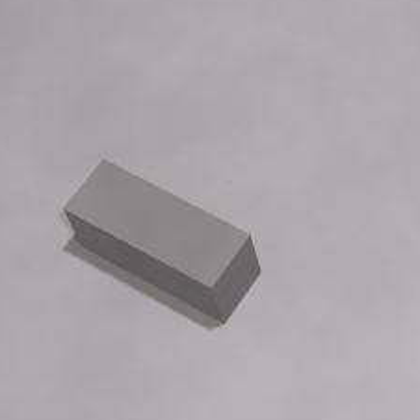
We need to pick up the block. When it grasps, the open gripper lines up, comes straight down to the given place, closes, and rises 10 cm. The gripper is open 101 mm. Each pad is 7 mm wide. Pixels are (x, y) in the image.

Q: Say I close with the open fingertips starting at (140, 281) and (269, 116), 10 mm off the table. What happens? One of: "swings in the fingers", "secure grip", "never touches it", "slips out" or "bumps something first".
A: secure grip
